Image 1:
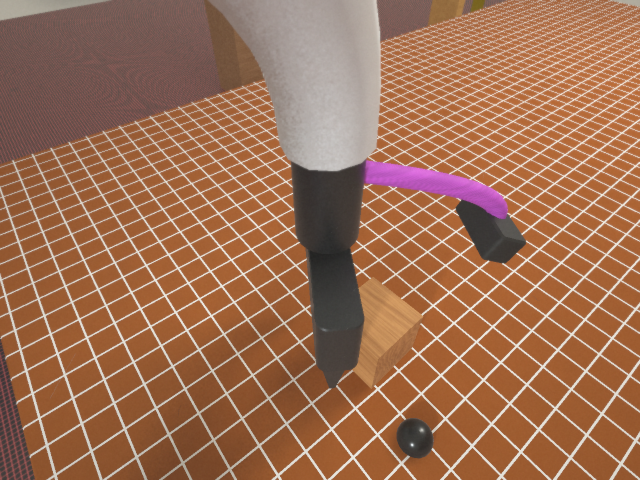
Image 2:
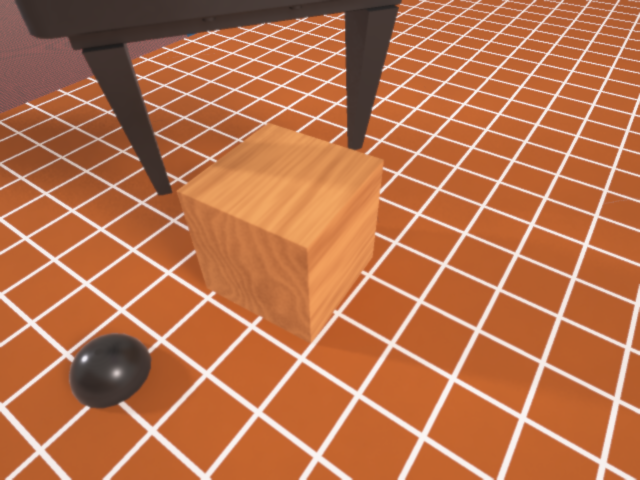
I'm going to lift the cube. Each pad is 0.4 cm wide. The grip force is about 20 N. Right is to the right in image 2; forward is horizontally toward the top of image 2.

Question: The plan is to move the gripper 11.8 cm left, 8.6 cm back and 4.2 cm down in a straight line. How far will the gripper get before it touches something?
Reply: About 3.7 cm
